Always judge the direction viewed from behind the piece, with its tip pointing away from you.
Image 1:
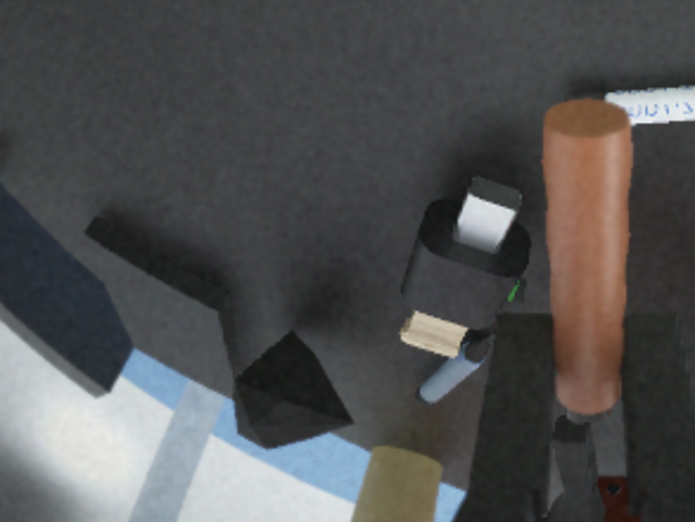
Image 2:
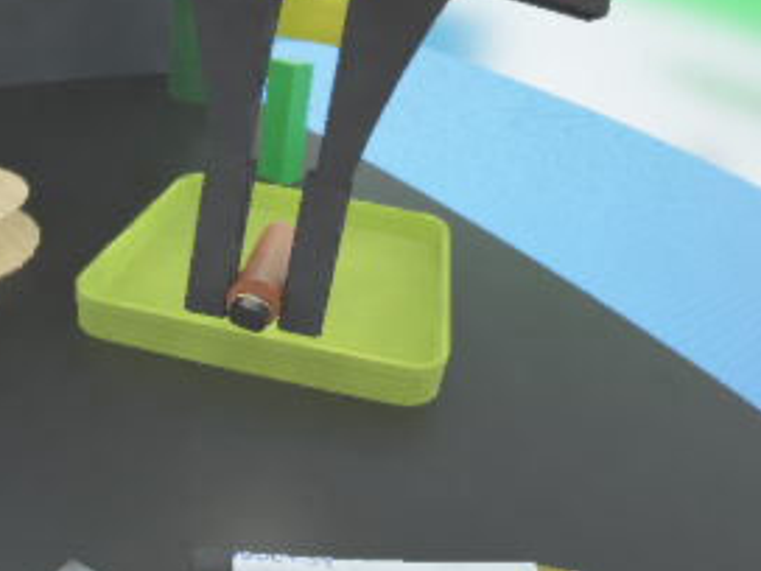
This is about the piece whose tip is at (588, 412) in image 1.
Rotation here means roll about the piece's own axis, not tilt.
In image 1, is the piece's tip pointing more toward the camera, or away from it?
Away
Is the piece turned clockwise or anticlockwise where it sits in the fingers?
Anticlockwise
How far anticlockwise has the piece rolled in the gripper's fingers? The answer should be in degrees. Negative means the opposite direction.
8.7
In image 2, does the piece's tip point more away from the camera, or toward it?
Toward
